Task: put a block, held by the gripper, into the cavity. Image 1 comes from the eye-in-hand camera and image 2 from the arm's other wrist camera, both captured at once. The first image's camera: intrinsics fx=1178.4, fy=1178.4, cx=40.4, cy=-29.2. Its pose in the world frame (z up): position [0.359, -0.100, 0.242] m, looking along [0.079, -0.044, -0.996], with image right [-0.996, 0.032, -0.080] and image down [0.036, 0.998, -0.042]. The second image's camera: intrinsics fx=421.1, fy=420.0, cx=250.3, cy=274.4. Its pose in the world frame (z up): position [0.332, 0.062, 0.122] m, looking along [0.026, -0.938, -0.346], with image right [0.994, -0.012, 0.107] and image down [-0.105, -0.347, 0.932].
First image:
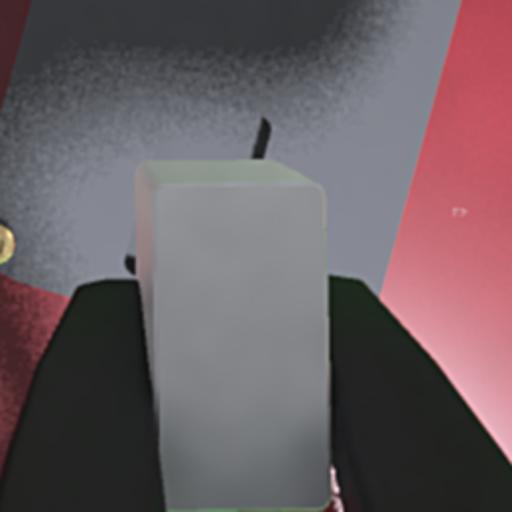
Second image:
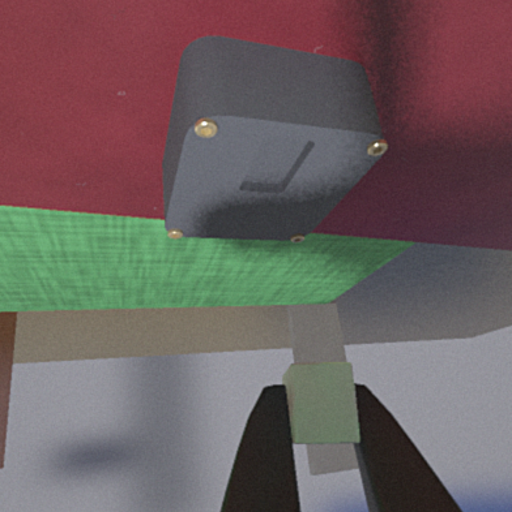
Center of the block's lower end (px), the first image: (210, 298)
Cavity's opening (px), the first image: (197, 196)
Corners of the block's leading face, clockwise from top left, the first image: (134, 160), (282, 159), (287, 438), (138, 440)
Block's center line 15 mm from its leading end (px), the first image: (232, 332)
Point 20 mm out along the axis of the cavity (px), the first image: (204, 214)
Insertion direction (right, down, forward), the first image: [0.08, 0.04, 1.00]
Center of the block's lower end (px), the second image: (313, 369)
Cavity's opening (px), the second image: (274, 167)
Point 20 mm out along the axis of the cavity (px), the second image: (281, 216)
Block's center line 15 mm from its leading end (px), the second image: (317, 421)
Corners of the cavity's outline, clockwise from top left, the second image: (265, 135), (316, 141), (282, 193), (238, 190)
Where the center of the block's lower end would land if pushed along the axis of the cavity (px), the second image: (281, 166)
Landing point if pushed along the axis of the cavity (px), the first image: (184, 200)
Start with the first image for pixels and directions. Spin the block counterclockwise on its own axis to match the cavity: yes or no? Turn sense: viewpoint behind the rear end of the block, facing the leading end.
No
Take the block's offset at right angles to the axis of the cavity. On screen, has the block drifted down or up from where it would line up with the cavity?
Down
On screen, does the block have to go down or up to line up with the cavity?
Up
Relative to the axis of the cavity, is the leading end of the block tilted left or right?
Left
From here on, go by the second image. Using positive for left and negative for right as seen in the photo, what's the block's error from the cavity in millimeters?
-2.5 mm
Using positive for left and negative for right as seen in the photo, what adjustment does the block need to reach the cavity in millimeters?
+2.5 mm
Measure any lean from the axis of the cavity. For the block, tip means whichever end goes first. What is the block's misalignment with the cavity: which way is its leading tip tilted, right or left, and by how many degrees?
Right, 4.9 degrees
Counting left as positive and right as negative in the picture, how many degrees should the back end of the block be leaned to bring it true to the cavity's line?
-4.9°
